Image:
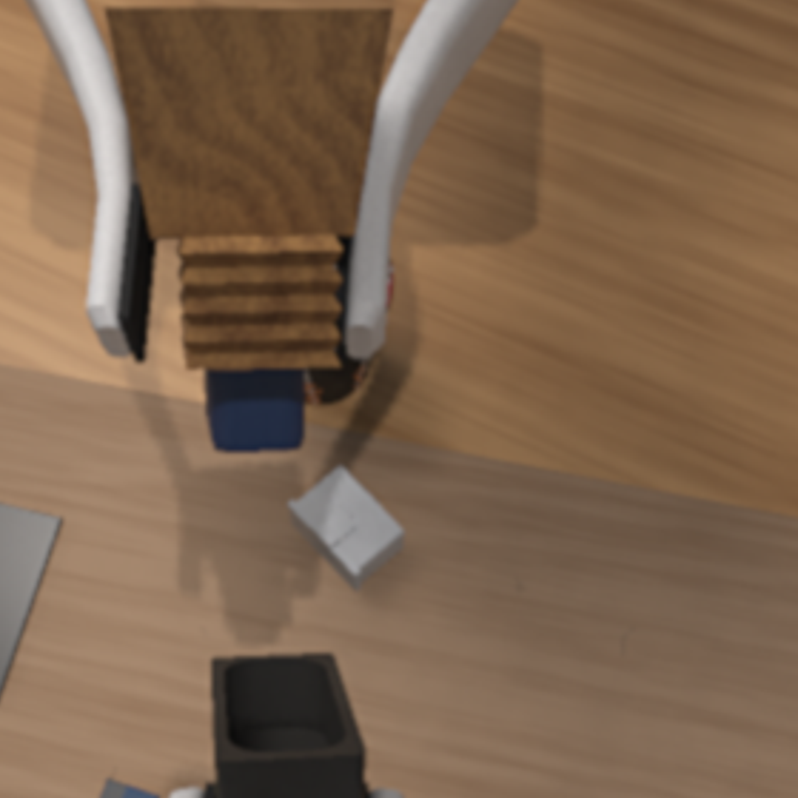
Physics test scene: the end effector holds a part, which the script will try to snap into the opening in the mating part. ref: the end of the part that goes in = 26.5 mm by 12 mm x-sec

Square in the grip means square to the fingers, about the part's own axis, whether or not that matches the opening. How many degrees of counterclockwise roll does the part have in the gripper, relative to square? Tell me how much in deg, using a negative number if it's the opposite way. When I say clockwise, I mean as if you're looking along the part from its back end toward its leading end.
+13.4
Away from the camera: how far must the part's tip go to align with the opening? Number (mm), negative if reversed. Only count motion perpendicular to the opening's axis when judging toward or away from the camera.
-31
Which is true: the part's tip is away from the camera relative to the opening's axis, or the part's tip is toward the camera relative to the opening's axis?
Away
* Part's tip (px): [252, 435]
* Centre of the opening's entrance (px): [280, 700]
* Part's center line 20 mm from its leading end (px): [247, 262]
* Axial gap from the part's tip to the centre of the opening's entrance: 25 mm
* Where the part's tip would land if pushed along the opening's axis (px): [258, 618]
